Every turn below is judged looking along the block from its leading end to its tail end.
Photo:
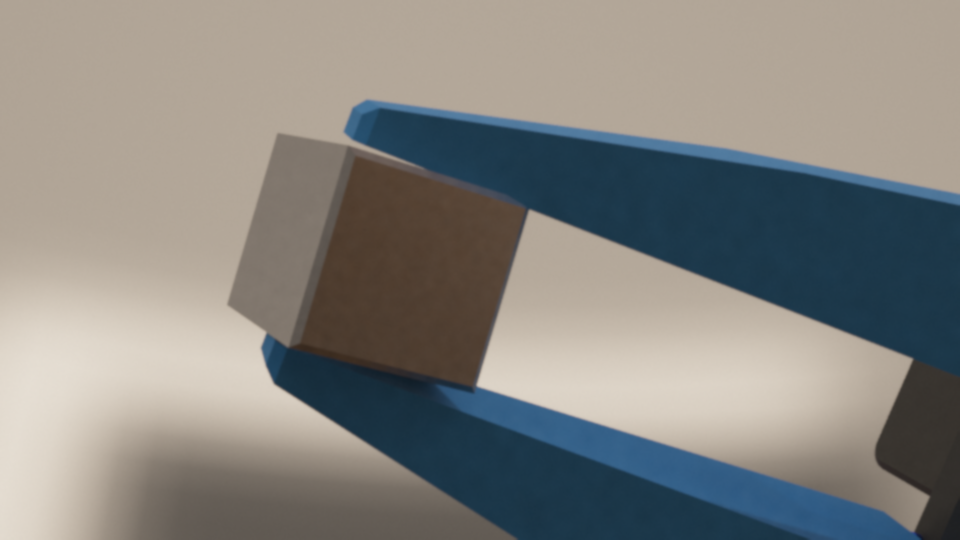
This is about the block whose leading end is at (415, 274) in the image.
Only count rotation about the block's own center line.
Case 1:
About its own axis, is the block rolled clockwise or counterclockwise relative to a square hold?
Counterclockwise
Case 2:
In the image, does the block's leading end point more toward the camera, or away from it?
Toward
